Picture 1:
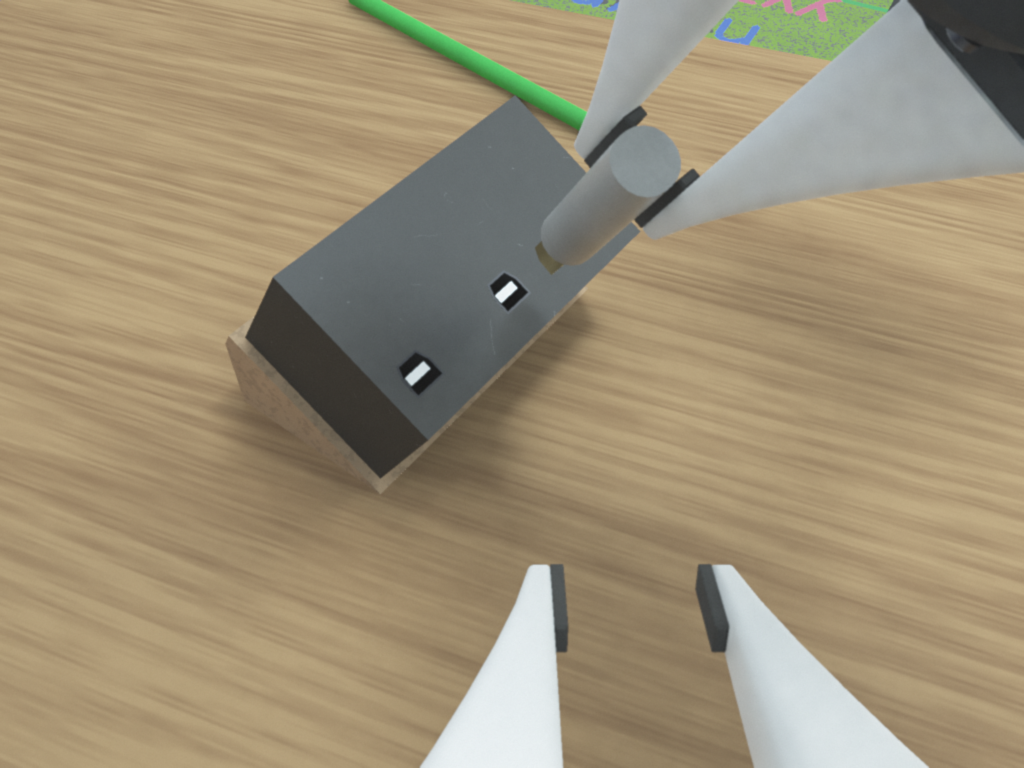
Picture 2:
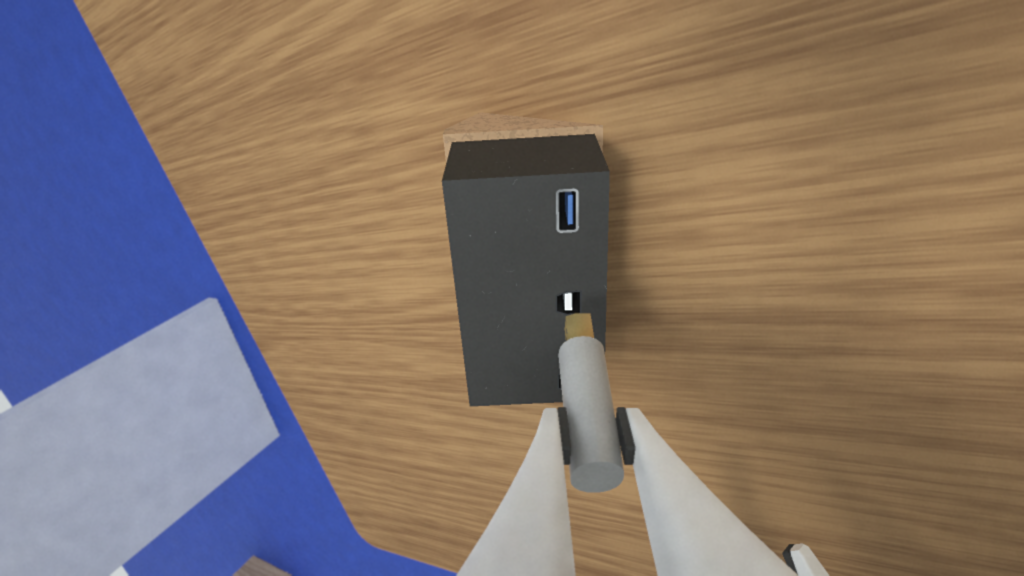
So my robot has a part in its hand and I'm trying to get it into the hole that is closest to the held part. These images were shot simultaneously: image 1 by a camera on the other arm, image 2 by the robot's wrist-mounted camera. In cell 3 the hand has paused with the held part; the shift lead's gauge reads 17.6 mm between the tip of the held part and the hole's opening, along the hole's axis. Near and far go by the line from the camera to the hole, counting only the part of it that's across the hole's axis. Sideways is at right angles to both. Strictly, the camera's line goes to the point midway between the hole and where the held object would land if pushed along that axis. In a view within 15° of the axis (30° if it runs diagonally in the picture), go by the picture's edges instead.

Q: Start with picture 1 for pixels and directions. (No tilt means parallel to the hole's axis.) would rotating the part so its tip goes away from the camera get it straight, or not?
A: no
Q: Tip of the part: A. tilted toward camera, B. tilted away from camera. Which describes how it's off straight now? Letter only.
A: B
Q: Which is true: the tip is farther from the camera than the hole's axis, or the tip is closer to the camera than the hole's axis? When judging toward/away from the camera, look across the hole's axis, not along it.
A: farther
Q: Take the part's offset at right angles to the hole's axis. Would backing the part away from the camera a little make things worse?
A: Yes
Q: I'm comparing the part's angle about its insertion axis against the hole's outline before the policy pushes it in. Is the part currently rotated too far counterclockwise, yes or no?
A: No.
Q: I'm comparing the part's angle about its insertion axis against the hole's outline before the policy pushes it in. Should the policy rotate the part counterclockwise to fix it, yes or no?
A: Yes.
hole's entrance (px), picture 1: [507, 290]
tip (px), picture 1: [553, 253]
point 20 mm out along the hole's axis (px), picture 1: [543, 255]
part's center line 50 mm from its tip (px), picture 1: [640, 165]
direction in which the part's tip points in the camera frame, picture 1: [-0.27, 0.19, 0.94]
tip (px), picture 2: [577, 322]
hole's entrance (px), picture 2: [568, 303]
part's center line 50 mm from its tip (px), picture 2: [596, 469]
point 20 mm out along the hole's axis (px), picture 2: [574, 338]
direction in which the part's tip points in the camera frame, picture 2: [-0.01, -0.68, 0.74]
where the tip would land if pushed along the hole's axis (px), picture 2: [572, 291]
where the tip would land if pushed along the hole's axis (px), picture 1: [521, 284]
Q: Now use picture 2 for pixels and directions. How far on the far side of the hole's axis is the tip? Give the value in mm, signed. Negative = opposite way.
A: -4
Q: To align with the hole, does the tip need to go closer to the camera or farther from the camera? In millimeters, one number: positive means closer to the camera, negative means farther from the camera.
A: -4
